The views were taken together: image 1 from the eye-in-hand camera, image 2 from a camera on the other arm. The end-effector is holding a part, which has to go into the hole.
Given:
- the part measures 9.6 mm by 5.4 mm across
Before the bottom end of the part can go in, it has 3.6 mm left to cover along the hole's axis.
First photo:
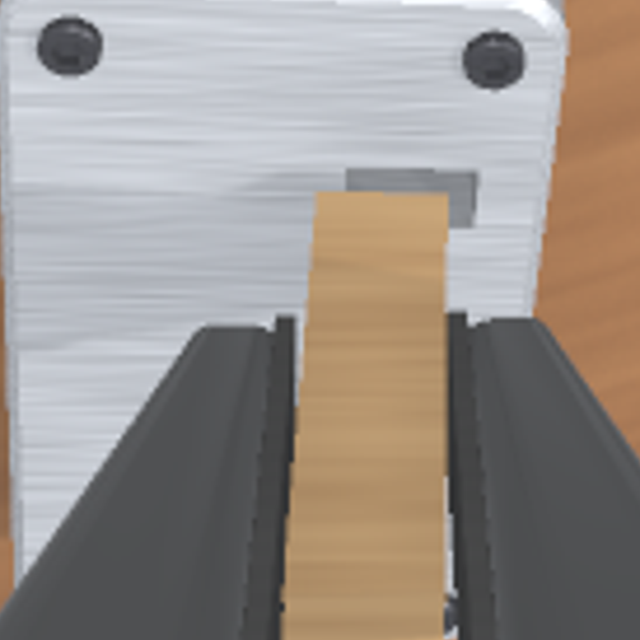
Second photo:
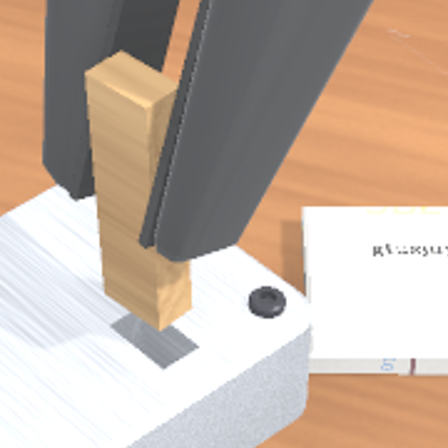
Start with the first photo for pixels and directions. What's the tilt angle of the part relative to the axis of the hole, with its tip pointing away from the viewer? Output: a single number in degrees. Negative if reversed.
-1

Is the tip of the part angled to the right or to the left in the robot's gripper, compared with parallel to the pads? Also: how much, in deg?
2° right

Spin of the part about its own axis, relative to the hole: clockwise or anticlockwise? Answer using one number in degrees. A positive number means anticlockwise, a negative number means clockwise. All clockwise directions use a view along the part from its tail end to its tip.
3

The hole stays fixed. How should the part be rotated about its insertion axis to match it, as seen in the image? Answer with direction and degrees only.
clockwise 3 degrees

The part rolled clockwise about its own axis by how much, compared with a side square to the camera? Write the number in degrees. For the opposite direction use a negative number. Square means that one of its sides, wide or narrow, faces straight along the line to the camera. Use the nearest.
-2

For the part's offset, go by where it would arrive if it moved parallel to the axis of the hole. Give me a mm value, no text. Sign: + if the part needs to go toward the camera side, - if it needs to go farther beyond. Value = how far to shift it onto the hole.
-1

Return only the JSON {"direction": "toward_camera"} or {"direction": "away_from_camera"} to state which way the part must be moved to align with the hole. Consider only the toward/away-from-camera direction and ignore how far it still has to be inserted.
{"direction": "away_from_camera"}

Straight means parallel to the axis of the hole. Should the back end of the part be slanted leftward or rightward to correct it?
It should be slanted rightward.

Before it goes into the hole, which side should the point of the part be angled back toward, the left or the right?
It should be angled back toward the left.

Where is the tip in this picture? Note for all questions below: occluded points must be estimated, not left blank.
[381, 220]

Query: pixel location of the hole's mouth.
[410, 198]

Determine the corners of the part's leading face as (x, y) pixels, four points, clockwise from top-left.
[316, 192], [447, 193], [445, 247], [316, 246]

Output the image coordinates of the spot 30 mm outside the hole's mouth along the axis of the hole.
[417, 528]

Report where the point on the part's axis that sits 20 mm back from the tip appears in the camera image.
[371, 440]

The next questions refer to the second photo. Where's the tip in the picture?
[147, 301]

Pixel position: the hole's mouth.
[154, 336]

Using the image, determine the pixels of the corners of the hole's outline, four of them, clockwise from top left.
[108, 325], [145, 303], [200, 346], [163, 369]

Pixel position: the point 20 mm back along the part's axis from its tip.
[139, 172]

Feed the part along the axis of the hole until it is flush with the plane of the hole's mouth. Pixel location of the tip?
[148, 322]

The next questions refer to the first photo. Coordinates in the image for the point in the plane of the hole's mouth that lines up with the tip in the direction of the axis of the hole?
[381, 186]
